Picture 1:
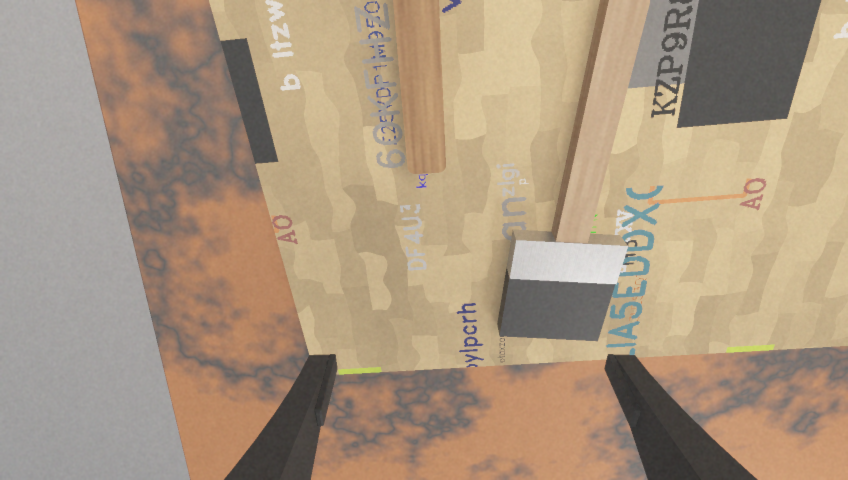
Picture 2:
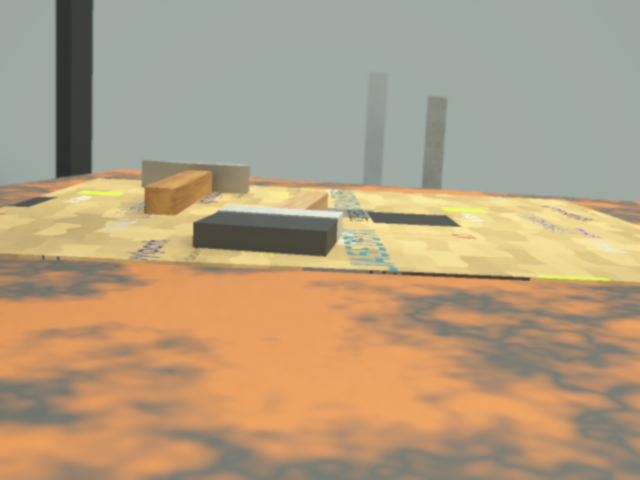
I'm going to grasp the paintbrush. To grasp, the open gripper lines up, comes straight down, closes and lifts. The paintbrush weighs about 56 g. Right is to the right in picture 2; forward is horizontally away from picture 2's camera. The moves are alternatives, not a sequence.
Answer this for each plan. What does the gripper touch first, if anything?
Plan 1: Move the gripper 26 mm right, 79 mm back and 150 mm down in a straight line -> The paintbrush
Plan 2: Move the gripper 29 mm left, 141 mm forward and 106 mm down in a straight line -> Nothing
